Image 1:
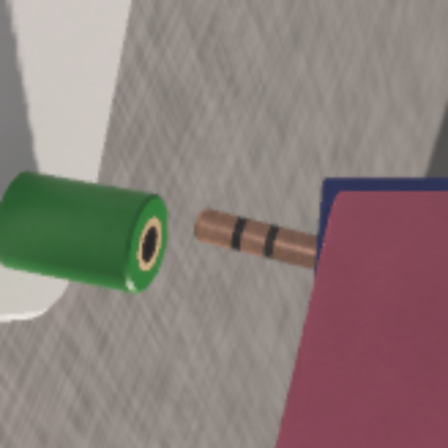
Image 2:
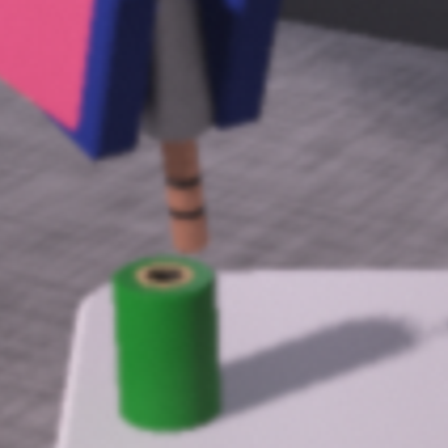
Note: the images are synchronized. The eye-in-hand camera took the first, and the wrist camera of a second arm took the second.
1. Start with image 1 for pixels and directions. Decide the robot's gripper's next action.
Swing the held plug's back end 4° toward the top of the picture and 9° toward the viewer, pivoting on its leading end. Move the held plug 3.0 mm toward the bottom of the picture and 2.1 mm toward the viewer. Then slide it straight in.
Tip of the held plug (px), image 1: (197, 223)
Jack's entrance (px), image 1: (149, 244)
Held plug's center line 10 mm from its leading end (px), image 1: (289, 246)
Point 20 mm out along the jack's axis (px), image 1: (332, 278)
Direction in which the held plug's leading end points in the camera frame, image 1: [-0.97, -0.22, 0.11]
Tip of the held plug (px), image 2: (192, 247)
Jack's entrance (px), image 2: (164, 275)
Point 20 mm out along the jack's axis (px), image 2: (156, 83)
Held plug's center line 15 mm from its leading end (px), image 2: (175, 113)
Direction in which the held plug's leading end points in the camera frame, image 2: [0.00, 0.79, 0.61]
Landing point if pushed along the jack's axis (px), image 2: (193, 284)
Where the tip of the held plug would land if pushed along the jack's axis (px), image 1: (162, 216)
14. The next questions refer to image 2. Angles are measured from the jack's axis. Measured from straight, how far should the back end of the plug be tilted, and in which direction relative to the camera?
9°, away from the camera
